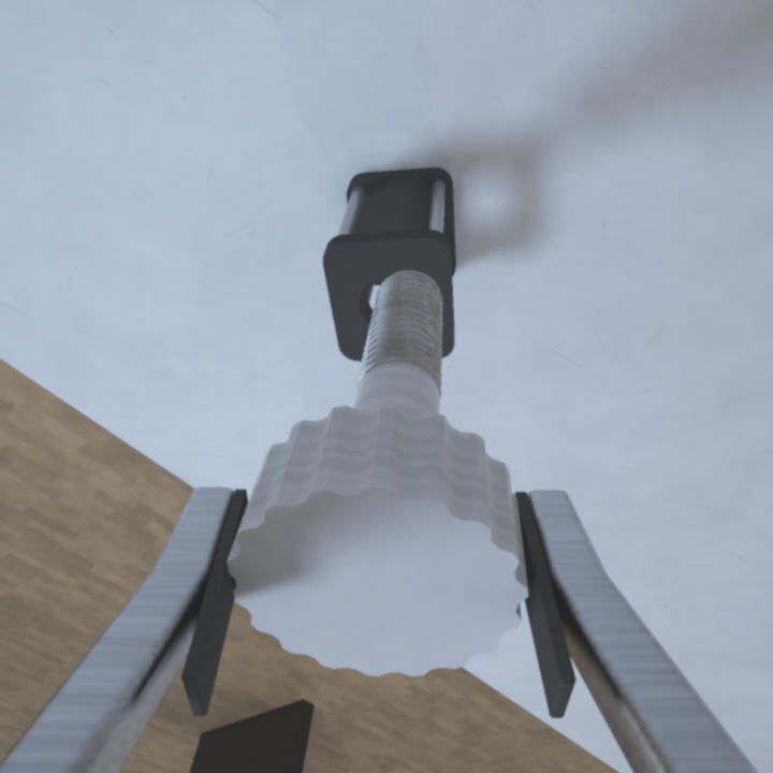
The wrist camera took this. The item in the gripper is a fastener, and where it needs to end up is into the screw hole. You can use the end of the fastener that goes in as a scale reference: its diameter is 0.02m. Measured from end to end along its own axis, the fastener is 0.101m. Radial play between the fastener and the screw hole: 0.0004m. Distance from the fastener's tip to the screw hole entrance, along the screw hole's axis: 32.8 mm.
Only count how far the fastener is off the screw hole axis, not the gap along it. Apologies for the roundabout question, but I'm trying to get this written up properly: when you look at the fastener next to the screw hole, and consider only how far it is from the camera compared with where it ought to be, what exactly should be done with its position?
Move it farther from the camera
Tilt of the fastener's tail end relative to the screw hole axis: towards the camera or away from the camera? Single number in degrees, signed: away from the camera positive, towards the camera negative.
-4
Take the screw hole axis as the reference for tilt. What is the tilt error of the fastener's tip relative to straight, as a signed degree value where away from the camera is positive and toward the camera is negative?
+4°
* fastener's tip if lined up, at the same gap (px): (384, 361)
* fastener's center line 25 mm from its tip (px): (404, 345)
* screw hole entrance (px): (393, 305)
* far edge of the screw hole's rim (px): (390, 329)
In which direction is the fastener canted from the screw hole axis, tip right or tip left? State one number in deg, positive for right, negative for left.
0
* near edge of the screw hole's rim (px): (397, 280)
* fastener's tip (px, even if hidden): (409, 300)
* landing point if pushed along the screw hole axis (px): (415, 248)
